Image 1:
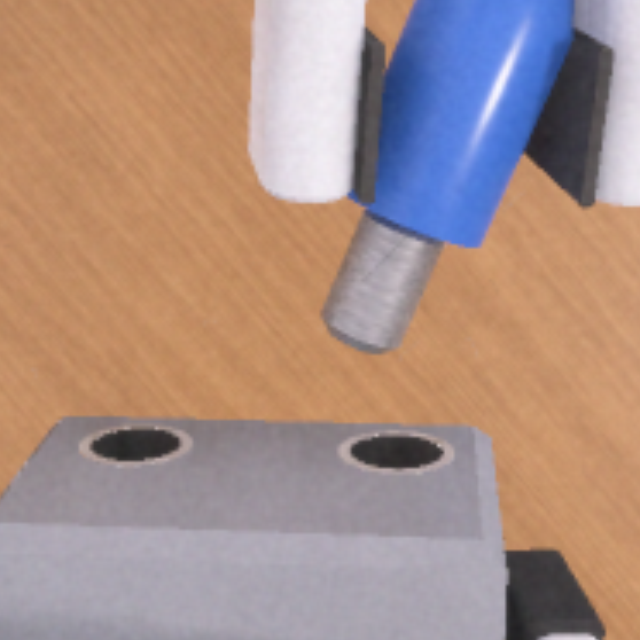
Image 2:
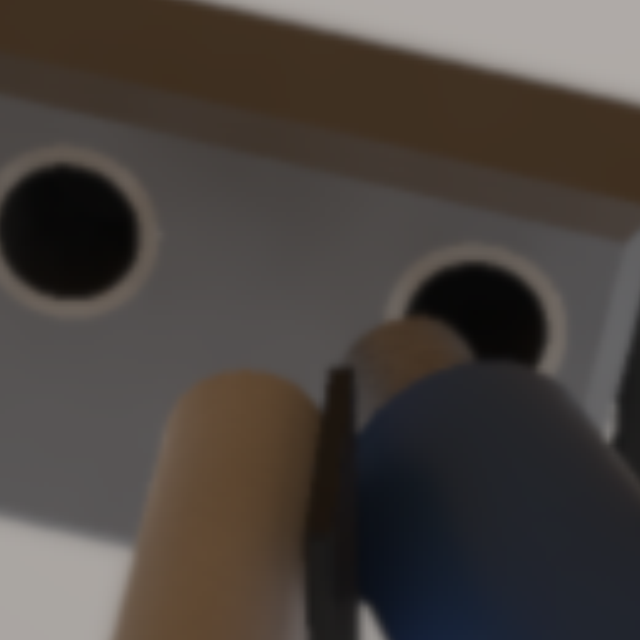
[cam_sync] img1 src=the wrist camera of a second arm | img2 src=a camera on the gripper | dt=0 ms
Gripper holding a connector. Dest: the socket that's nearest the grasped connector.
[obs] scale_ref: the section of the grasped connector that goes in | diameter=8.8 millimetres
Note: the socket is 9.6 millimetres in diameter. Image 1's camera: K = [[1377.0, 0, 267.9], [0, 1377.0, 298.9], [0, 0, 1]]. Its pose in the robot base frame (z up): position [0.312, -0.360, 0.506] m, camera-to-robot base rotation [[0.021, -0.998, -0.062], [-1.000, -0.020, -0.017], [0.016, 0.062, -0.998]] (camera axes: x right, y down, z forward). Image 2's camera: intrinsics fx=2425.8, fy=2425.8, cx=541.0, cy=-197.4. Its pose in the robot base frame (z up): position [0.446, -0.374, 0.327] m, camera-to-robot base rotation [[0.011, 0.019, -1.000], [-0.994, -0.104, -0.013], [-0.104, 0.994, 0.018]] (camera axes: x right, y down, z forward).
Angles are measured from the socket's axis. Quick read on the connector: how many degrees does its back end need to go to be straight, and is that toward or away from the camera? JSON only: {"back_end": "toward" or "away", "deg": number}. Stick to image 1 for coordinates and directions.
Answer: {"back_end": "toward", "deg": 2}
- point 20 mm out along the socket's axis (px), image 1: (398, 263)
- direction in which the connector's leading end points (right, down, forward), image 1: [-0.37, 0.90, 0.24]

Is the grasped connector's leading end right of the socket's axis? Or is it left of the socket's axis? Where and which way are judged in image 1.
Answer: left

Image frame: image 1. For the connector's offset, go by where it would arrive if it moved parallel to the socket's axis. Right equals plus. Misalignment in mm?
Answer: -4 mm
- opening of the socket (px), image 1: (396, 451)
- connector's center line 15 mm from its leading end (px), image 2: (473, 498)
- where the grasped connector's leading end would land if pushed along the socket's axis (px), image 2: (415, 297)
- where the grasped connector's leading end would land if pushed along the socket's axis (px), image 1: (355, 446)

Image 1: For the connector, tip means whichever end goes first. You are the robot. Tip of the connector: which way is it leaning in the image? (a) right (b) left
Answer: b

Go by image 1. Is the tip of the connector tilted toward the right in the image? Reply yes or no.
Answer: no
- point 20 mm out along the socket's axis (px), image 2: (449, 477)
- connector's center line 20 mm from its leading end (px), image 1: (432, 160)

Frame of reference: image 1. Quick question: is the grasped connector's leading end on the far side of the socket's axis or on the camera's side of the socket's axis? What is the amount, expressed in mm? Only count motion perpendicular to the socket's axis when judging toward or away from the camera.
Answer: 1 mm to the far side

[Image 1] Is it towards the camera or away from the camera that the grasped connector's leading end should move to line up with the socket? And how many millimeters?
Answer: 1 mm towards
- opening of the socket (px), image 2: (475, 329)
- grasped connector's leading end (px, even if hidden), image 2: (396, 375)
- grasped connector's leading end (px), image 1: (355, 340)
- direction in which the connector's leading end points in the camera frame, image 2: [-0.34, -0.24, 0.91]
